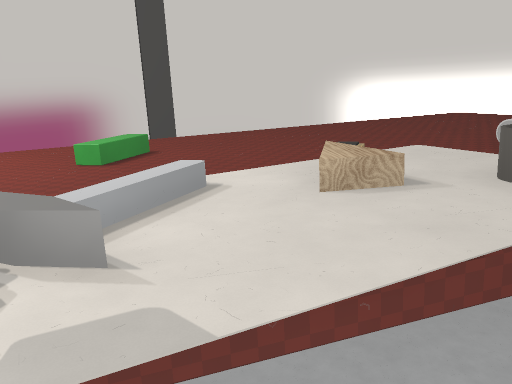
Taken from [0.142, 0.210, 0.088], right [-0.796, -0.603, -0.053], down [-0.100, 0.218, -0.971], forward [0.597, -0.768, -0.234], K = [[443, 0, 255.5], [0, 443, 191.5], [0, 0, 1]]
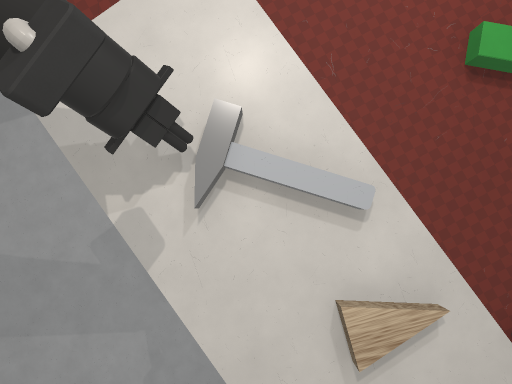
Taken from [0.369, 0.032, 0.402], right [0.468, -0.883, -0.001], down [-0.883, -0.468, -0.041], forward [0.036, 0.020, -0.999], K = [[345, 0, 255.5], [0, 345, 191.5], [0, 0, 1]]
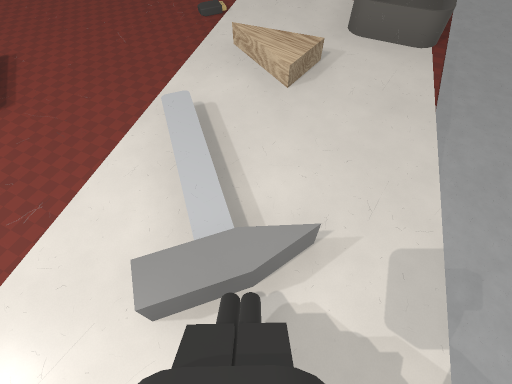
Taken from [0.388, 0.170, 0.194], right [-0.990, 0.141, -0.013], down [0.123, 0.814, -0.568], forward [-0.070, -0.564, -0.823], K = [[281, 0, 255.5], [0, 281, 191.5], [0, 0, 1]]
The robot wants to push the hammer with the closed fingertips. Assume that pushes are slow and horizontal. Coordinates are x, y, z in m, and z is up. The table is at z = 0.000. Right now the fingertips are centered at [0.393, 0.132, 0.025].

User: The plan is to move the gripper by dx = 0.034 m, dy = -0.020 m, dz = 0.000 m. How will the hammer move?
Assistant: It slides, and turns clockwise by about 15° (seen from above).

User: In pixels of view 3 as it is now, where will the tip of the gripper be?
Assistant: [181, 280]

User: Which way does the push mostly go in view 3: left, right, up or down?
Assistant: left

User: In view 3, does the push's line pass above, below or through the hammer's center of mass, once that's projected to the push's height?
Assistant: Below it

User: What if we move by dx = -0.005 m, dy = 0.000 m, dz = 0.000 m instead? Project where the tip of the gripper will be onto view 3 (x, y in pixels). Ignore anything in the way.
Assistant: [249, 306]
